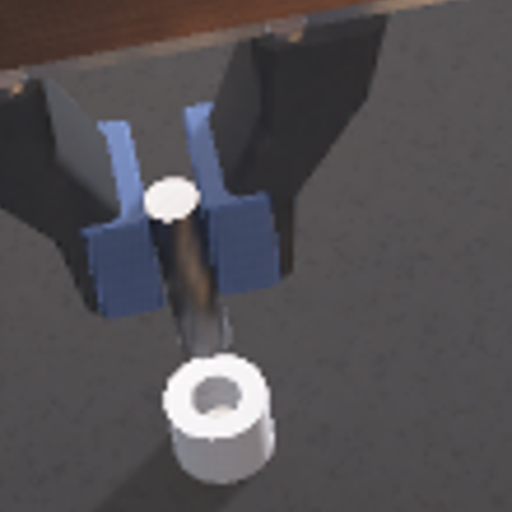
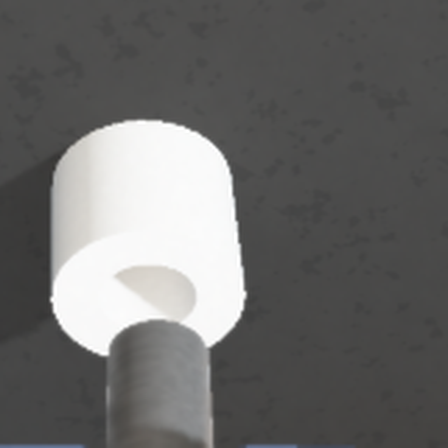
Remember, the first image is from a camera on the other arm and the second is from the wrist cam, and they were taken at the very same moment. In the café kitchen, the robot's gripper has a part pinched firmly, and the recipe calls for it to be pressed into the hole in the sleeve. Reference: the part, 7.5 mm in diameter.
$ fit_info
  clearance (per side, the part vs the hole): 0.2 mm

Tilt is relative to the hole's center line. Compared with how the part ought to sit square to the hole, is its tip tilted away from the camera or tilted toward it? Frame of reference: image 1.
Toward it
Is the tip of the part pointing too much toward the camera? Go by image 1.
Yes
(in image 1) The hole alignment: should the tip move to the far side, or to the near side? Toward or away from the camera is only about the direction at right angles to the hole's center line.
Near side
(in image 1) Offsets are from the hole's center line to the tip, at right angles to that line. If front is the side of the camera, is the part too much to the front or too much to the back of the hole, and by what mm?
Too much to the back, 4.1 mm.
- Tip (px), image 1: (205, 339)
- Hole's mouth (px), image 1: (215, 396)
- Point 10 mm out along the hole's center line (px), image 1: (208, 356)
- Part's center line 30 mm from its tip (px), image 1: (171, 203)
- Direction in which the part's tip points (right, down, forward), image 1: [0.07, 0.58, 0.81]
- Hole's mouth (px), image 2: (148, 298)
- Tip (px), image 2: (157, 355)
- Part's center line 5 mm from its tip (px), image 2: (159, 410)
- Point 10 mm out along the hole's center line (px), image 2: (154, 403)
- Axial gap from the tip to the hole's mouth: 8.9 mm
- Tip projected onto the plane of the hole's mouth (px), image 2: (152, 262)
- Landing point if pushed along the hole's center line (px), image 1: (212, 374)
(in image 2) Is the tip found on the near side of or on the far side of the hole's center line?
Near side
